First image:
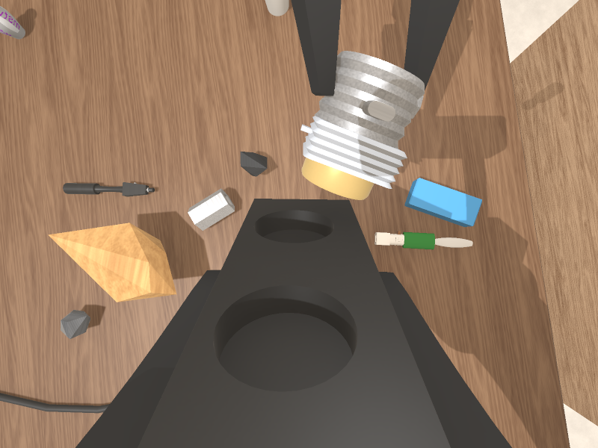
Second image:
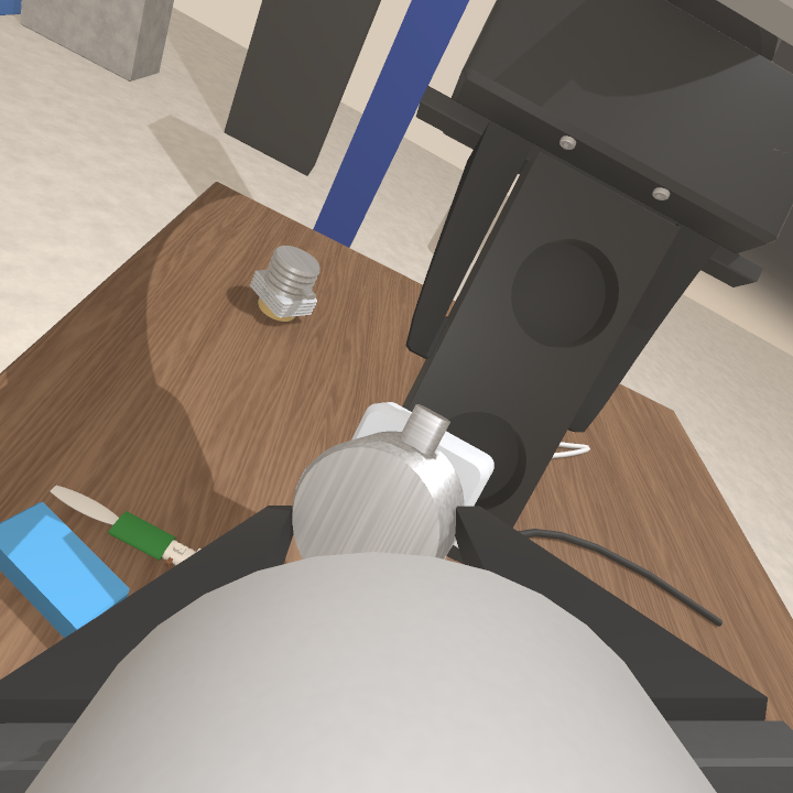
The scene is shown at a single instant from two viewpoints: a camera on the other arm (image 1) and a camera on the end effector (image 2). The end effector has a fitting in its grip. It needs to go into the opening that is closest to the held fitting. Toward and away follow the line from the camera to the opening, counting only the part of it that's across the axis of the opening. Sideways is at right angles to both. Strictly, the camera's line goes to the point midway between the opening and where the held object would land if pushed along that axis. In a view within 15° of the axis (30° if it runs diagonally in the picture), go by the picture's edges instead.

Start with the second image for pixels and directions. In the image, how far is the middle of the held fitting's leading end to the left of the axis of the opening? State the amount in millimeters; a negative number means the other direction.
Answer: 19.8
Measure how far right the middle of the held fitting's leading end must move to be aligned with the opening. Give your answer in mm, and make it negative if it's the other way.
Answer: 19.8
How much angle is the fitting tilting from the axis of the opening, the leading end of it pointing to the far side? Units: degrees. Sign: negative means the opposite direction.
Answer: 14
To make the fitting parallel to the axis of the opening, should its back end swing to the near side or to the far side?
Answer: Far side
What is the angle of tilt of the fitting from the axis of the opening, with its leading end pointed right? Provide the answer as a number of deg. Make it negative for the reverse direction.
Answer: 14
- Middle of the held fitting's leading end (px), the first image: (333, 184)
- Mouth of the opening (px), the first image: (294, 224)
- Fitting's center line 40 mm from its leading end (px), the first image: (373, 90)
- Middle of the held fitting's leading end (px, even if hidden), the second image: (415, 485)
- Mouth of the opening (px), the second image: (474, 462)
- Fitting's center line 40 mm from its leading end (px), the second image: (373, 516)
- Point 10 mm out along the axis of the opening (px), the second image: (480, 471)
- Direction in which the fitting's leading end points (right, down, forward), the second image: [0.30, -0.02, 0.95]
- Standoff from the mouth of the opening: 14.2 mm
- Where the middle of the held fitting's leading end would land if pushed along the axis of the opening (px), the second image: (412, 471)
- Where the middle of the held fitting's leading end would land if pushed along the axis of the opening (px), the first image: (332, 214)
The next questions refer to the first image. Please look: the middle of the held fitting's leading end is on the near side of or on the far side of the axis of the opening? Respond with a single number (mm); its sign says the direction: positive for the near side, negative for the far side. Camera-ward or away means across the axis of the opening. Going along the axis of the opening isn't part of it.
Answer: -12.3
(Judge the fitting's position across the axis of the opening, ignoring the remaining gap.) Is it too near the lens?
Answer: No
